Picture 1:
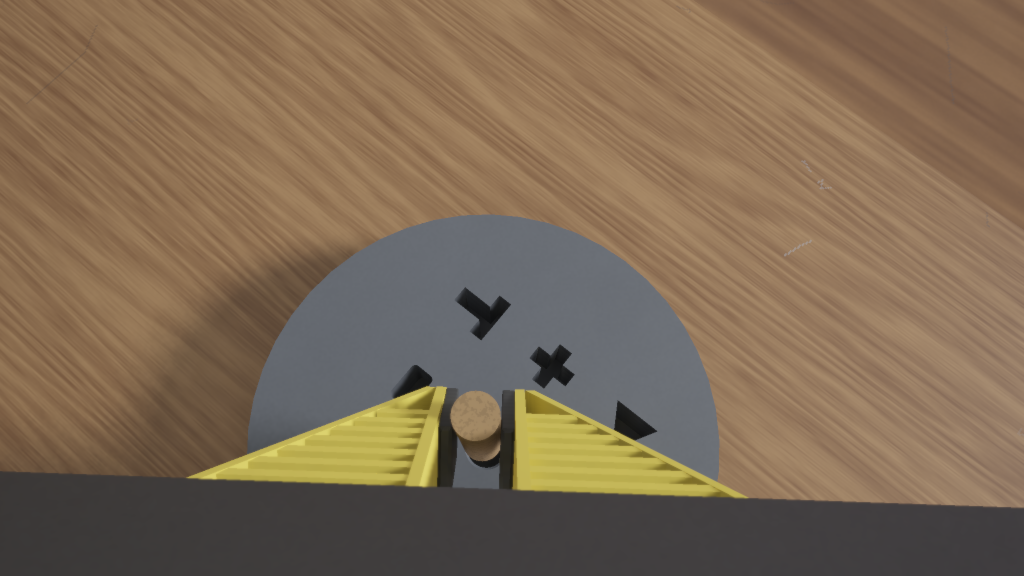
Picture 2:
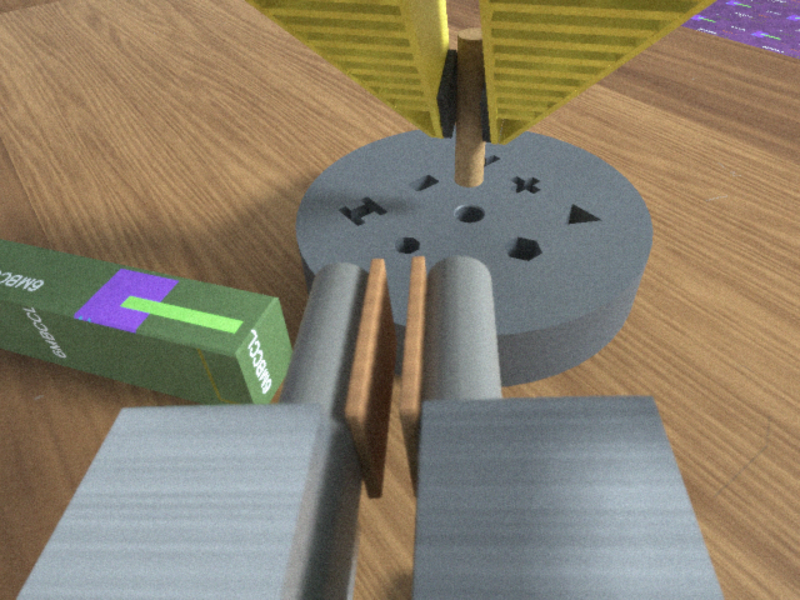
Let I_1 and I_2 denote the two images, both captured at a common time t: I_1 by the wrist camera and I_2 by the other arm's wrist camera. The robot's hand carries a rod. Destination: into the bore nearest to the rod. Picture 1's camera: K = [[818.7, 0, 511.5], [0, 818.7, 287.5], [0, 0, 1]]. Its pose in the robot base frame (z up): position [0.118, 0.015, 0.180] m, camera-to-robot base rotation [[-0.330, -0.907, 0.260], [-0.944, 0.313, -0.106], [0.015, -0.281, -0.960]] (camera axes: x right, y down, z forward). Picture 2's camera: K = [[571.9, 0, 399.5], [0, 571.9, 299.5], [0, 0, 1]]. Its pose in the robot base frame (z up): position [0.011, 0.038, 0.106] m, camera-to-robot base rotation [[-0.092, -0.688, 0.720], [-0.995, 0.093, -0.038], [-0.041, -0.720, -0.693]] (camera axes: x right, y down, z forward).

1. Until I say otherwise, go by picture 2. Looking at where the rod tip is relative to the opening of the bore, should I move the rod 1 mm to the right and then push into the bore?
Yes. It's already straight, so go ahead.
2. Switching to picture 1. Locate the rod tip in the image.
(482, 441)
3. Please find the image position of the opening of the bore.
(486, 448)
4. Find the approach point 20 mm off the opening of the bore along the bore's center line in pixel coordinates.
(484, 437)
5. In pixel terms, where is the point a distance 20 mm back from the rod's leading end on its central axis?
(478, 428)
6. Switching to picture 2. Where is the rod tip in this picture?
(468, 179)
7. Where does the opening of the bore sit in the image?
(469, 213)
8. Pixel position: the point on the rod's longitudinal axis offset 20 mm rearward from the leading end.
(472, 102)
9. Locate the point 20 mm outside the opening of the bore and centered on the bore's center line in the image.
(473, 144)
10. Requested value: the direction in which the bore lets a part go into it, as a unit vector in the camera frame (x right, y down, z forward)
[0.04, 0.72, 0.69]
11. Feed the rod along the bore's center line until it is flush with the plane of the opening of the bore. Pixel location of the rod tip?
(467, 212)
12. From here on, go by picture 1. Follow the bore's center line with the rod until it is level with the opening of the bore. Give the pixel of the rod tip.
(483, 446)
